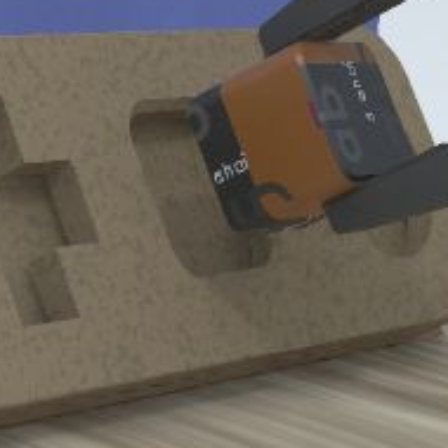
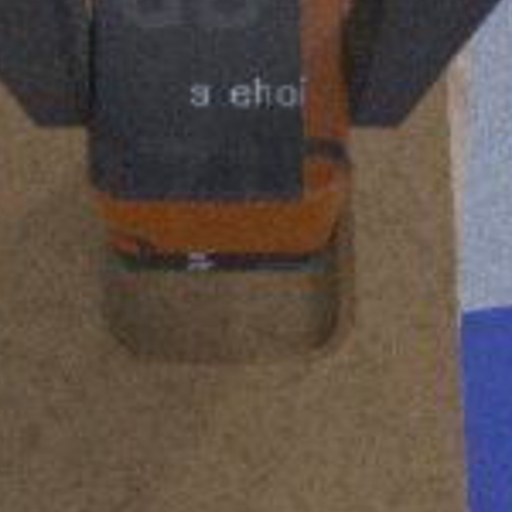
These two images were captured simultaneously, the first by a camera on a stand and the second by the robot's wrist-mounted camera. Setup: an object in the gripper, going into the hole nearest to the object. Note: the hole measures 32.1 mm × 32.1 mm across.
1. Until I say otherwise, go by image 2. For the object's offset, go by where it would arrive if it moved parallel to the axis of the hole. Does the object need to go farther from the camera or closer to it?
Closer to the camera, by 4.3 mm.
